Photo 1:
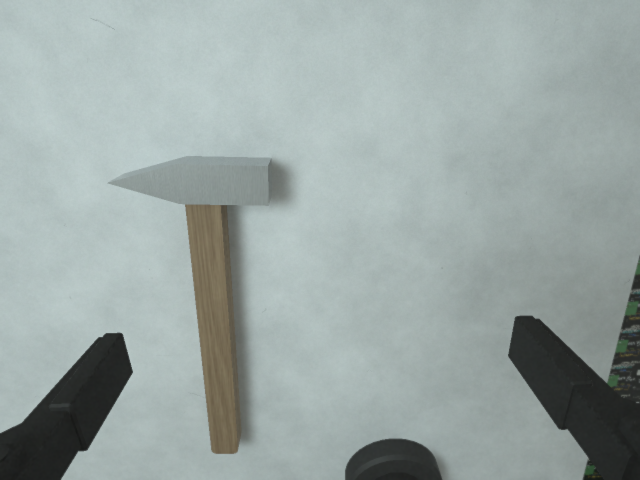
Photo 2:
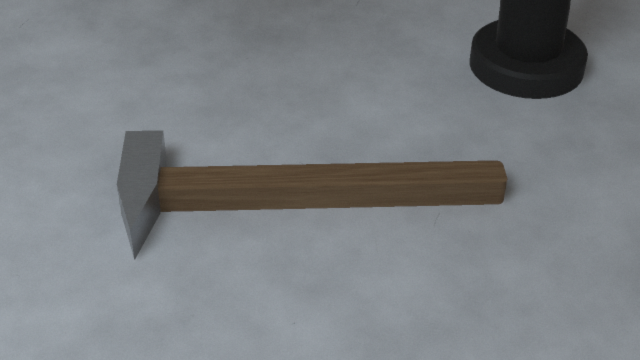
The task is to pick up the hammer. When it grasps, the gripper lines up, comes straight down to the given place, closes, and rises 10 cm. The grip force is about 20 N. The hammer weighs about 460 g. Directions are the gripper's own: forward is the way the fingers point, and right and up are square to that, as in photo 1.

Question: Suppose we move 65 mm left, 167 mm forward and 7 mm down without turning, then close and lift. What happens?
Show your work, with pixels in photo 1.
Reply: Open fingertips: (136, 205) and (299, 198)
Their height above the table: 10 mm
Way in: clear.
The fingers overlap it by 15 mm from their tips.
Width at the pads: 65 mm
Once gripped, the pads press on it about 5° from head-on.
Weight: about 460 g
Center of mass: (210, 204), 10 mm horizontally from the middle of where it's gripped
The pads can hold that.
Answer: It's held firmly, and lifts cleanly.
